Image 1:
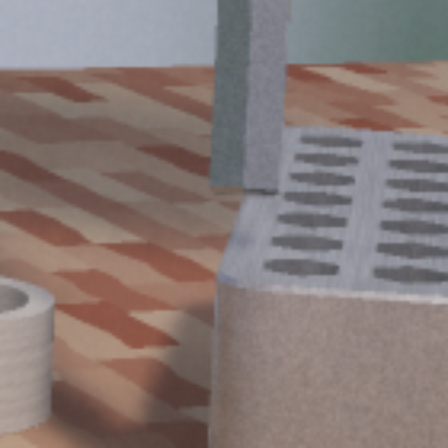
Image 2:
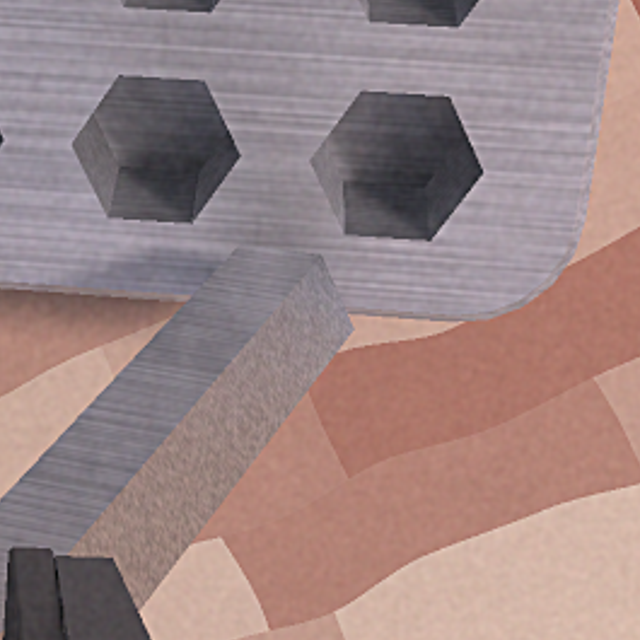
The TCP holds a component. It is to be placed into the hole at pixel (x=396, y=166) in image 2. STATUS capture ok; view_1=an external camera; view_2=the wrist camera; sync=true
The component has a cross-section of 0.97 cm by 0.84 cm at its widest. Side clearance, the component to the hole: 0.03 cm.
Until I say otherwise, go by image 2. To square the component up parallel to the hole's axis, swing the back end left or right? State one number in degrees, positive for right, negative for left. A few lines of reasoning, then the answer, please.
Leading end at [276, 313]
30 mm back along its center line: [123, 494]
If it were straight, that would be at [268, 504]
The difference has a component of 146.0 px left
At about 19.87 px/mm, that's 146.0 / 19.87 = 7.3 mm
Its back end leans asin(7.3 / 30) = 14° that way, so its leading end points right
Final answer: 14

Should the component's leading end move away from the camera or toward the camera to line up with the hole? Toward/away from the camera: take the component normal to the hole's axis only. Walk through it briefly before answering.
Image 2: leading end at [276, 313], hole at [396, 166]
Image 1: leading end at [245, 194], hole at [301, 267]
Let g be the gap along the axis, d the offset away from image 2's camera, and s the offset to the right in image 2
s ≈ -7.2 mm
In image 2 it looks 7.8 mm out along the axis: 0.27 g + 0.96 d + 0.07 s = 7.8
In image 1 it looks 8.3 mm out along the axis: 0.98 g - 0.02 d - 0.21 s = 8.3
Solving: g = 7.1 mm, d = 6.7 mm
Final answer: Toward

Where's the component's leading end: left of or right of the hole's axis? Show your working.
Leading end at [276, 313], hole at [396, 166]
Gap along the axis ≈ 7.1 mm
Pushed straight in, it lands at [278, 276]
Its miss has a component of 119.8 px left
Scale that way ≈ 16.66 px/mm
Offset = 119.8 / 16.66 = 7.2 mm
Final answer: Left

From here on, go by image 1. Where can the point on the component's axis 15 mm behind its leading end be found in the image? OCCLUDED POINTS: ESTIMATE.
[250, 70]

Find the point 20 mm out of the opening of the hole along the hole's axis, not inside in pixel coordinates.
[310, 102]

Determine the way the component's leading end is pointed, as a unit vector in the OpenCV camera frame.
[-0.05, 1.00, 0.04]

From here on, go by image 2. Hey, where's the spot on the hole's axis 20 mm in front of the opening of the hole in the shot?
[405, 268]

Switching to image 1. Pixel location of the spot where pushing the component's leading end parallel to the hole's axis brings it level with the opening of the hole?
[242, 252]

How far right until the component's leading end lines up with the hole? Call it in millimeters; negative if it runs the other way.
7.2

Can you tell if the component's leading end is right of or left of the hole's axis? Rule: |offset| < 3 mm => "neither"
Left
